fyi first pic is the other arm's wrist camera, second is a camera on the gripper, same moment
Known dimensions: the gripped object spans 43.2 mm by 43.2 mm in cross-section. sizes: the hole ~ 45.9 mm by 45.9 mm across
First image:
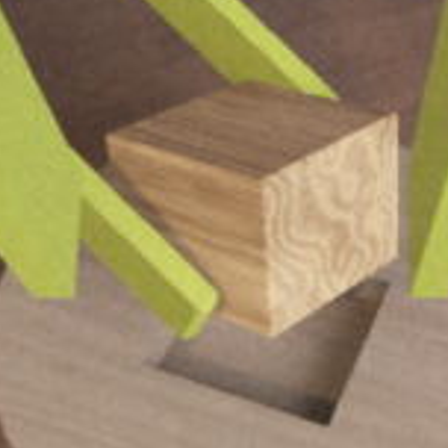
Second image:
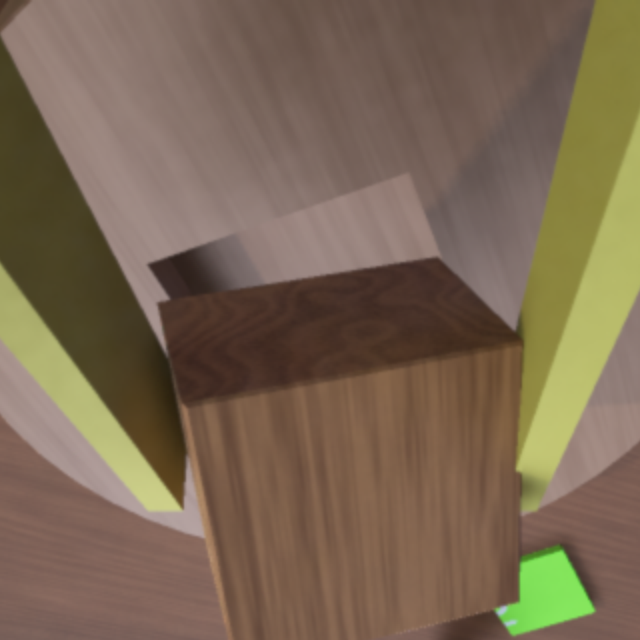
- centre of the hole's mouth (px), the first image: (271, 321)
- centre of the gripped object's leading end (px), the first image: (262, 268)
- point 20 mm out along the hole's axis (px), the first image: (271, 266)
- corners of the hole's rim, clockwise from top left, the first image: (221, 230), (391, 282), (328, 427), (141, 364)
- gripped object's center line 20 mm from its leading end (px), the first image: (257, 186)
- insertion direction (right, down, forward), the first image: [-0.03, 0.66, 0.75]
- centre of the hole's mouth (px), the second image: (328, 322)
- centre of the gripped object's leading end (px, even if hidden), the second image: (315, 404)
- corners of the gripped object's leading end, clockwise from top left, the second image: (160, 303), (434, 258), (443, 486), (207, 537)
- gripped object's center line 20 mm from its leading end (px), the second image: (346, 464)
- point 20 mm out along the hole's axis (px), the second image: (331, 401)
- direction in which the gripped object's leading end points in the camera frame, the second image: [-0.29, -0.50, 0.81]
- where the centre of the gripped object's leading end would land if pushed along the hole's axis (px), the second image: (313, 321)
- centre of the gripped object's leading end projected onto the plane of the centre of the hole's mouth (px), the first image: (262, 326)
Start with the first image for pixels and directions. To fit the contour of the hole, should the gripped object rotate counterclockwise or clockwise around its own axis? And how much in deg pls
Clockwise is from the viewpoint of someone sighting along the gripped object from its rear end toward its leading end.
19 deg counterclockwise
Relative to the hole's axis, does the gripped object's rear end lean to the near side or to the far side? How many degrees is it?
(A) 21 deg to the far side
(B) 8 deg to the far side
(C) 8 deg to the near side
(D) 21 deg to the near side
A
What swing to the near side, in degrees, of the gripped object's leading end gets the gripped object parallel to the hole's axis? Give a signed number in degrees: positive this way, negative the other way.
-21
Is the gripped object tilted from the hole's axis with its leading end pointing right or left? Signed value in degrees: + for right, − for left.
+4
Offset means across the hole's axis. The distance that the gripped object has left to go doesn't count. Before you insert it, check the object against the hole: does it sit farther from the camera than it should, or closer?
Closer
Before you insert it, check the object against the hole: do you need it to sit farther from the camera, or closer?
Farther
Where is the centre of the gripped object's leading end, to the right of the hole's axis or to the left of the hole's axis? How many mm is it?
2.0 mm left
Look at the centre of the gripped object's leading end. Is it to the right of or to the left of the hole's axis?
left
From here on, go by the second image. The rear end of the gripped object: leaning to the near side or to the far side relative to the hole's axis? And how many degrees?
17 deg to the near side
